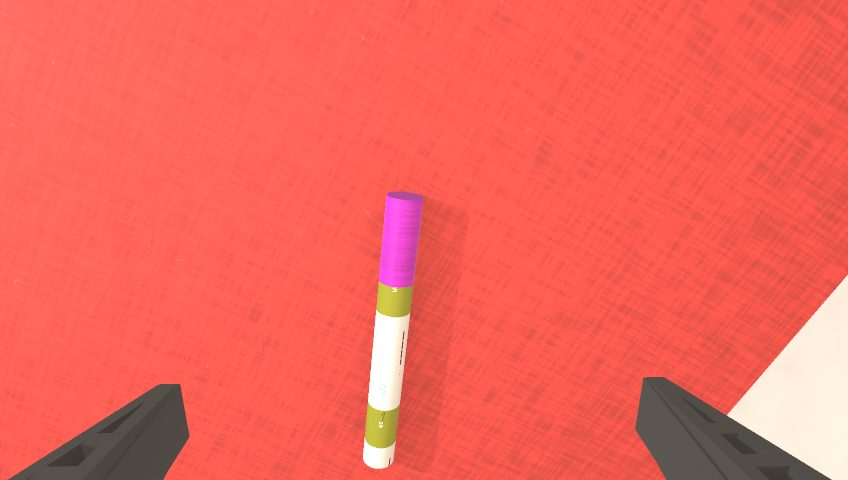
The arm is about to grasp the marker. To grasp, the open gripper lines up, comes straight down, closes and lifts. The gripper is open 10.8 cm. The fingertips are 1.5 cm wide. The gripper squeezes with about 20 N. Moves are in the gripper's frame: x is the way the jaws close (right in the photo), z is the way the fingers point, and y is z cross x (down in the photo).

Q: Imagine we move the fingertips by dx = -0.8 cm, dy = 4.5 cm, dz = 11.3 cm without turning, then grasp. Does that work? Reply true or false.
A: true
